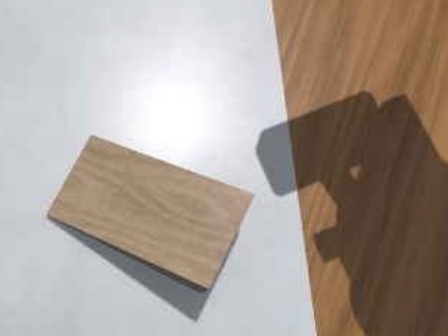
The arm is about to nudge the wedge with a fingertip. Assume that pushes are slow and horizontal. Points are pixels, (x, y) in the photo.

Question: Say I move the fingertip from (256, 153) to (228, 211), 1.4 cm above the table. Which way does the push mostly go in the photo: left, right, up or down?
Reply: down

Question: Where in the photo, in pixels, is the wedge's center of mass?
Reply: (165, 218)

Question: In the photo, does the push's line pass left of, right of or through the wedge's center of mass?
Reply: Right of it

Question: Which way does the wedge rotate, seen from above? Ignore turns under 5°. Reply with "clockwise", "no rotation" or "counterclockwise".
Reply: clockwise
